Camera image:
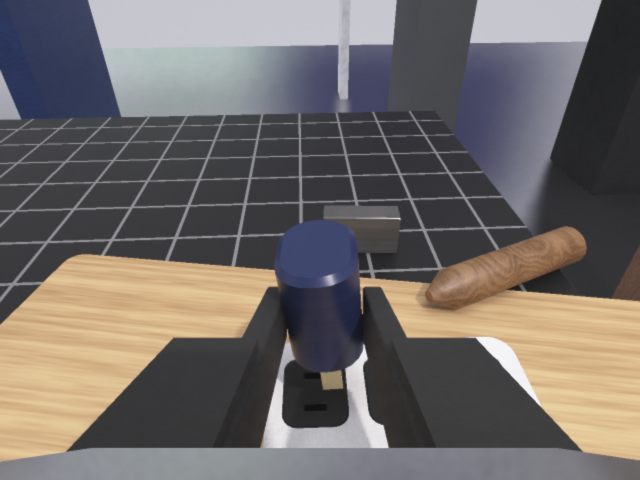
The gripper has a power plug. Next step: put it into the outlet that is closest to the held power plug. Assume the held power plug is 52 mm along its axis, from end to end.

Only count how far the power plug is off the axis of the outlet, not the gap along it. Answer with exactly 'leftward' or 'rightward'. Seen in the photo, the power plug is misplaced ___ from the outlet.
rightward

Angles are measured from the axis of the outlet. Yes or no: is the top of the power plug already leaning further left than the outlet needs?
yes
